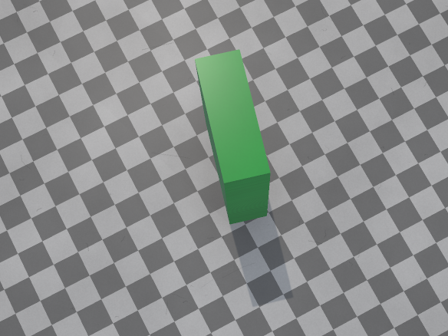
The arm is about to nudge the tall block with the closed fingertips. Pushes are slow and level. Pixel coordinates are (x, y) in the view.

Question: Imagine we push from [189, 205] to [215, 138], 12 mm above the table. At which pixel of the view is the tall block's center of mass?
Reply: [234, 144]

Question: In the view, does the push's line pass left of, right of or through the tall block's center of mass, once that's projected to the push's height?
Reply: Left of it

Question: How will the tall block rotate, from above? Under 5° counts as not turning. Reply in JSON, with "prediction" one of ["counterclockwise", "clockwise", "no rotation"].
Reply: {"prediction": "clockwise"}
